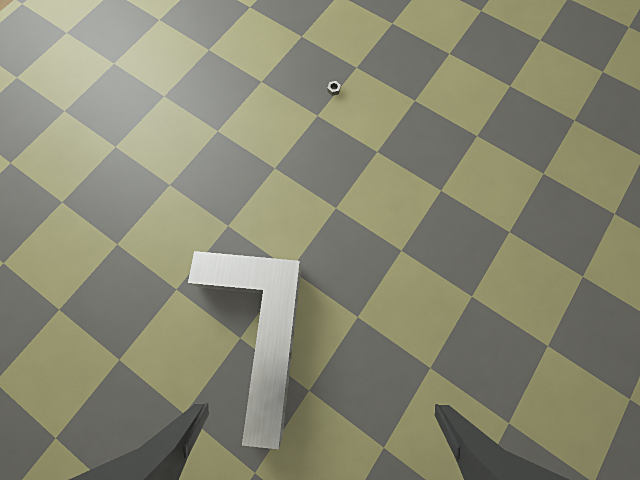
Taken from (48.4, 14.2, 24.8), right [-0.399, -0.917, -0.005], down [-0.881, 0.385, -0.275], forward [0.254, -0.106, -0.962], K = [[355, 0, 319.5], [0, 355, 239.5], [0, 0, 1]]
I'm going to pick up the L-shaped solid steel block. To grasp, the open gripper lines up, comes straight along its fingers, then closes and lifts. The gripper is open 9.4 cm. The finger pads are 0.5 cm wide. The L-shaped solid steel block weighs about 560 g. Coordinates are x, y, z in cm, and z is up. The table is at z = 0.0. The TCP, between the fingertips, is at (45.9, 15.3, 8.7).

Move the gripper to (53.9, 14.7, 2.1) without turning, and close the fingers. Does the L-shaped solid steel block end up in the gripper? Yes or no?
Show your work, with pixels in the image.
Open fingertips: (210, 263) and (353, 263)
Their height above the table: 2.1 cm
Way in: a finger hits the L-shaped solid steel block at (208, 267).
Answer: No
